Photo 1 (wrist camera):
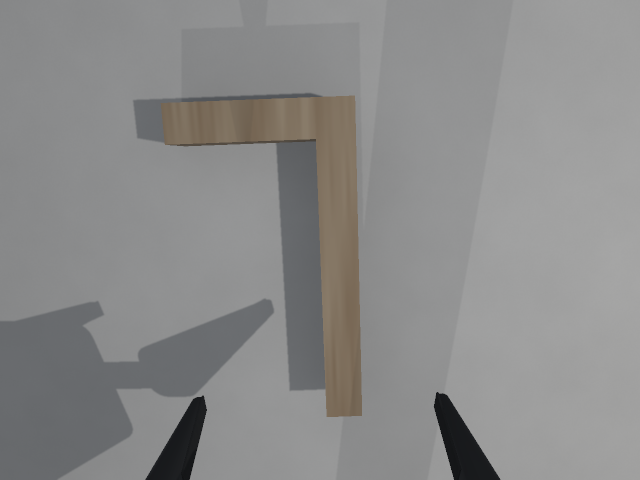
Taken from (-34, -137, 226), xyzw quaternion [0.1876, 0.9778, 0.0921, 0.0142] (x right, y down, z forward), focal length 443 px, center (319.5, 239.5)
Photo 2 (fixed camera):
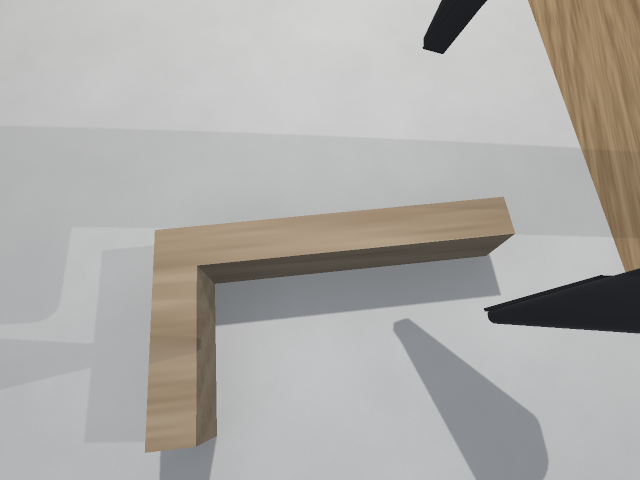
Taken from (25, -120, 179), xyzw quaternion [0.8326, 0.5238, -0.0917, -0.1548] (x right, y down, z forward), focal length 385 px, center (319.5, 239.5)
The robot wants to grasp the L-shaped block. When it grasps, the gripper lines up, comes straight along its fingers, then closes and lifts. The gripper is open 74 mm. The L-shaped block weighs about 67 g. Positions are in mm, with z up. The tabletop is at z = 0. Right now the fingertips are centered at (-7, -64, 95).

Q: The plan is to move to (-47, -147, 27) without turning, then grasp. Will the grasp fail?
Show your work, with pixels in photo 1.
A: Open fingertips: (249, 125) and (419, 123)
Their height above the table: 27 mm
Way in: a finger hits the L-shaped block at (247, 135).
Answer: Yes.
